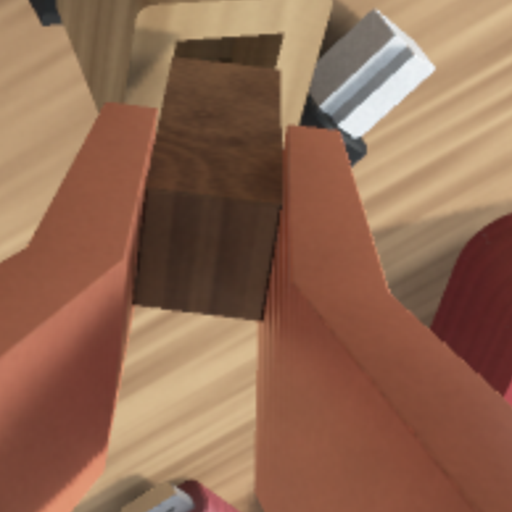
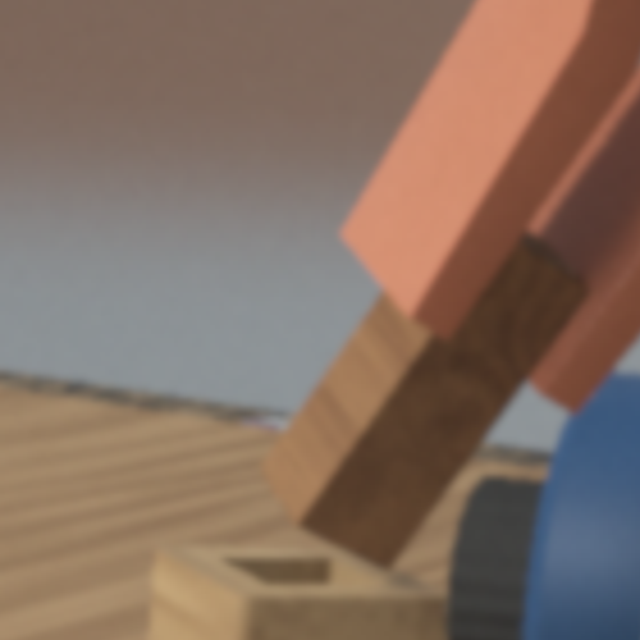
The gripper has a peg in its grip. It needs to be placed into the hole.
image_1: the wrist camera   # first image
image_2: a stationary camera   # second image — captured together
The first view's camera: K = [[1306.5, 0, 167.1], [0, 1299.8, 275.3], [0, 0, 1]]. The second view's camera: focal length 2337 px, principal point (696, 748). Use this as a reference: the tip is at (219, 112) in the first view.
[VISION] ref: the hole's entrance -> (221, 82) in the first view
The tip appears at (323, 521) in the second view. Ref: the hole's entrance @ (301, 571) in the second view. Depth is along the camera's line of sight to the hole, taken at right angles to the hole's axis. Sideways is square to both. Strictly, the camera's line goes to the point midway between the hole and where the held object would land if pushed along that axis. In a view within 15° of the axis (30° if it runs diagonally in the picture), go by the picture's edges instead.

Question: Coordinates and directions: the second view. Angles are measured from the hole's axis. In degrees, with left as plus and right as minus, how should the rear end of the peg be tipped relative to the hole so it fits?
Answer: +29°
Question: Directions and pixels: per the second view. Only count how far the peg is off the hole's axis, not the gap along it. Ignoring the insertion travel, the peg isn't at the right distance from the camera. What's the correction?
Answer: Bring it closer to the camera.
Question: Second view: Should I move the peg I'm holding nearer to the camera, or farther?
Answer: I should move it nearer.
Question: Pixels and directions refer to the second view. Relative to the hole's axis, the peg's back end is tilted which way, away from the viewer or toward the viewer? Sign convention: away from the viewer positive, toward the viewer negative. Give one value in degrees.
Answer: -7
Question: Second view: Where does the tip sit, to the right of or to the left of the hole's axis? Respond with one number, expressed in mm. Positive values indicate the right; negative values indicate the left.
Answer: 1.5
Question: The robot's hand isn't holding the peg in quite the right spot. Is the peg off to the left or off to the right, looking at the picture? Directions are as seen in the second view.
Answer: It's off to the right.
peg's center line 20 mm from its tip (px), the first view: (211, 200)
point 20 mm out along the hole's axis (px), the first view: (291, 223)
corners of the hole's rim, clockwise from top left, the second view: (216, 557), (332, 558), (387, 585), (267, 585)
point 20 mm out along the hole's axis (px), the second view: (321, 341)
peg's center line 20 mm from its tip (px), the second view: (454, 335)
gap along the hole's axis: 4.5 mm
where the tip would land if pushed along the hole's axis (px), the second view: (318, 571)
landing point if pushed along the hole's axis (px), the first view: (205, 83)
